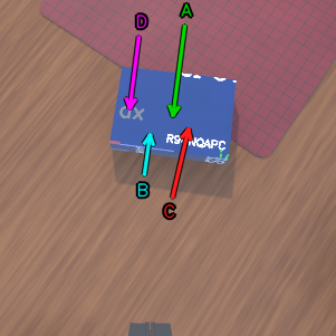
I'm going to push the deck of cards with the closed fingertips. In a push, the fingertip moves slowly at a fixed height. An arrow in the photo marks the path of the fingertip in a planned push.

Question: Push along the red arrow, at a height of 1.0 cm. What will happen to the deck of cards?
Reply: It slides, and turns counterclockwise by about 15° (seen from above).

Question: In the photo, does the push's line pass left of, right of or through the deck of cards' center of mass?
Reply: Right of it

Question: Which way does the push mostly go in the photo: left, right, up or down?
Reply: up
